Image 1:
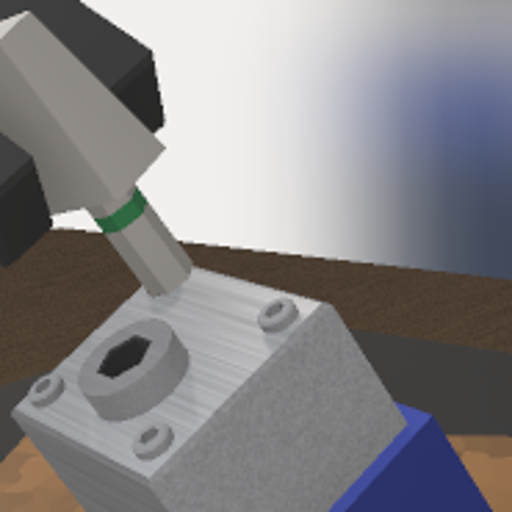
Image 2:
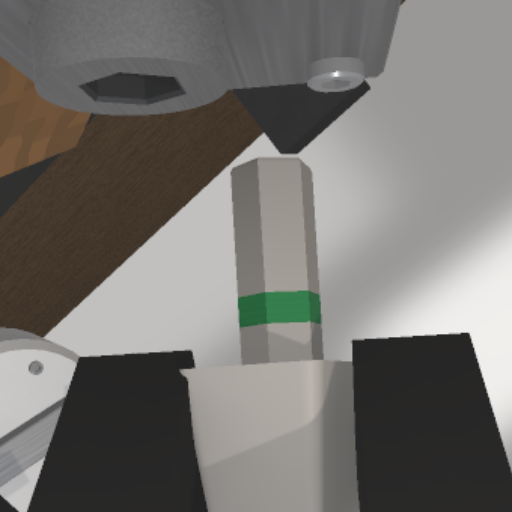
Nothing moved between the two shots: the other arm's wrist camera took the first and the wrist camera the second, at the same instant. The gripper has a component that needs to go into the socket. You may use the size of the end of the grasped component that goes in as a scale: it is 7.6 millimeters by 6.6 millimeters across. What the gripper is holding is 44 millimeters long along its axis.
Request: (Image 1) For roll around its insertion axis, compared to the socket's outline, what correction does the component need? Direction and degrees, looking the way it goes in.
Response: Clockwise 15°

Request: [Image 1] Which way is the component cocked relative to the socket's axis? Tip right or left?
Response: Right

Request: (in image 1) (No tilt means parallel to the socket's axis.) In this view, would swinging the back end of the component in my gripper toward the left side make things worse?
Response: Yes

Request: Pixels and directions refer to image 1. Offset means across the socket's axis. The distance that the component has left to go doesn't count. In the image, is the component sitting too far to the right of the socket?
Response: Yes

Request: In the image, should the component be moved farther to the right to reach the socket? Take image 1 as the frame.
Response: No

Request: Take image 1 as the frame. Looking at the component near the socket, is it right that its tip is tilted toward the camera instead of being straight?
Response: Yes

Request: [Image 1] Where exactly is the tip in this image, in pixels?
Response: (173, 280)

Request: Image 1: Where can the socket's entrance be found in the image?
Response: (124, 356)

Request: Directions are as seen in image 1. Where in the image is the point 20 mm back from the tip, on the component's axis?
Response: (92, 172)

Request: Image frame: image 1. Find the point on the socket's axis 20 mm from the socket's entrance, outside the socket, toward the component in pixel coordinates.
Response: (50, 253)

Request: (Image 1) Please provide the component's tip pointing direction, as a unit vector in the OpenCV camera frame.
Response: [0.56, 0.77, 0.30]

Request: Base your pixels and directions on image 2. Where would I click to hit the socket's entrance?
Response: (134, 89)

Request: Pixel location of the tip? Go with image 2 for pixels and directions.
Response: (271, 168)

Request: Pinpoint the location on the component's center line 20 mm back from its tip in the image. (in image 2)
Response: (284, 386)

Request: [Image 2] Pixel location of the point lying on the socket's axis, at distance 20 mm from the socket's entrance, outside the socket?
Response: (152, 326)

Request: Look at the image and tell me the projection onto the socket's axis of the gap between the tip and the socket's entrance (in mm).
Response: 6.4

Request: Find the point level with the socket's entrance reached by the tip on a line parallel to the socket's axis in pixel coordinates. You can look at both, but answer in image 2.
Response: (266, 97)

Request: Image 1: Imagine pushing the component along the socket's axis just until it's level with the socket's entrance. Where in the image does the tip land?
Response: (195, 313)

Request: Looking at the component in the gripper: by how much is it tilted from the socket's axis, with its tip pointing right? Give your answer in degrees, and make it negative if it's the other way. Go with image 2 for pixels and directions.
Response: 1

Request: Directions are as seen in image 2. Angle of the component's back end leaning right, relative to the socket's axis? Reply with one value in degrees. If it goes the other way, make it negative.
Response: -1
